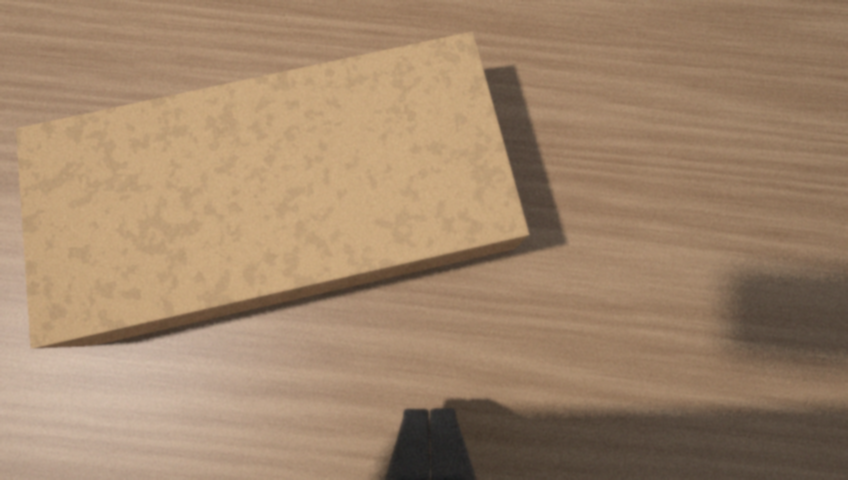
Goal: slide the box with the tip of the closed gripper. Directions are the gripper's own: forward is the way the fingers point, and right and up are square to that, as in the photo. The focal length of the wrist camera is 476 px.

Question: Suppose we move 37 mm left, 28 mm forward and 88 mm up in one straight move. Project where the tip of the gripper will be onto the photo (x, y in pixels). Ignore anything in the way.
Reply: (300, 111)

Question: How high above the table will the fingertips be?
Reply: 16 mm

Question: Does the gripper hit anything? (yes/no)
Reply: yes

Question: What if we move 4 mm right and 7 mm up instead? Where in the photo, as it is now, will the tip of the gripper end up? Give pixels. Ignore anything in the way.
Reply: (443, 413)
